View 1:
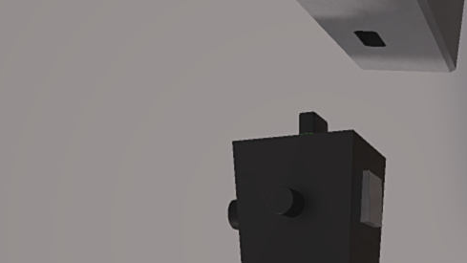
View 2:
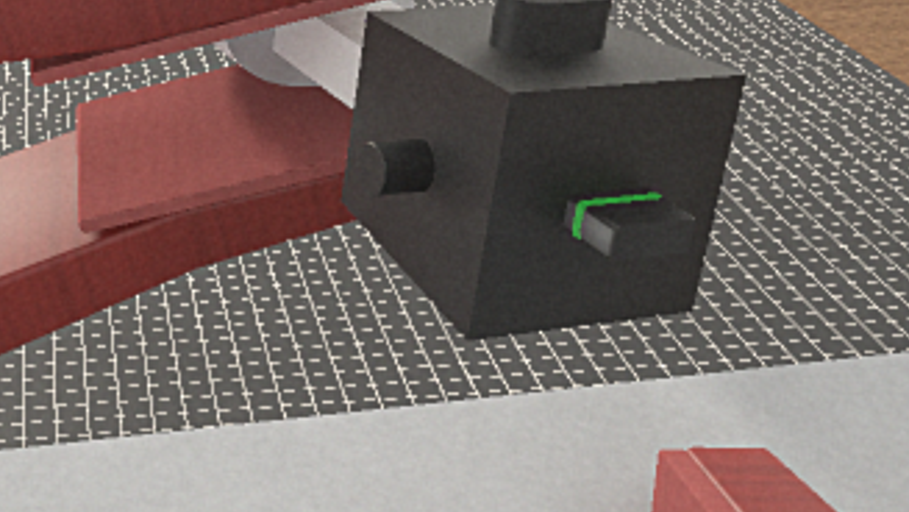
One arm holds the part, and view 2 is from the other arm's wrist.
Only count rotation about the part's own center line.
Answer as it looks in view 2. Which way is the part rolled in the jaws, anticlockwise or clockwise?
clockwise
